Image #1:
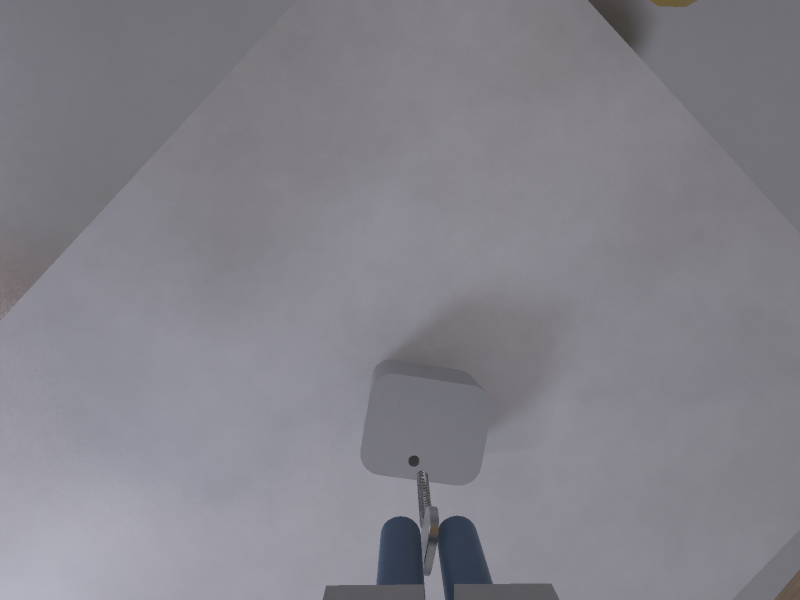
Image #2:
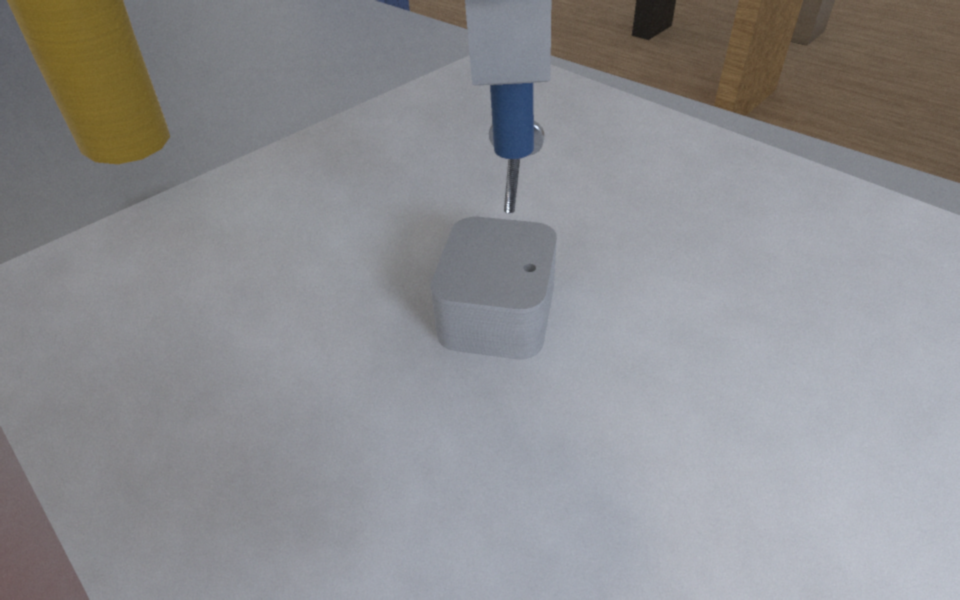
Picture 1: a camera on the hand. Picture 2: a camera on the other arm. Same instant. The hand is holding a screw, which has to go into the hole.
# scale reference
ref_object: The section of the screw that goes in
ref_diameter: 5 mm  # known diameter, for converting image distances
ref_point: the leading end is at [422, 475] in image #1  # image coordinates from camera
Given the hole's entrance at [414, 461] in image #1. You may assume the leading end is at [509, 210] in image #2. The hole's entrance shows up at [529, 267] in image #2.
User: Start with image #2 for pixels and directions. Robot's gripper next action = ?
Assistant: Tilt the screw's tail end 5° left and 3° to the far side, pivoting on its leading end. Shift the screw 9.5 mm right. Then guide it straight in.
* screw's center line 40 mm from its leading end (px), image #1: [428, 545]
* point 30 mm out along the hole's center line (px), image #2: [530, 216]
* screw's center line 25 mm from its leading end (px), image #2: [513, 163]
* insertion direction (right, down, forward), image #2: [0.04, 0.72, 0.70]
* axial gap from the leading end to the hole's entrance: 32.8 mm
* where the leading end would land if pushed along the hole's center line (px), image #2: [509, 267]
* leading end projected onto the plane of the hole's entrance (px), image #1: [415, 443]

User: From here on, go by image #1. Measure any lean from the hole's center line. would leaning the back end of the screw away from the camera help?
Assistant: no
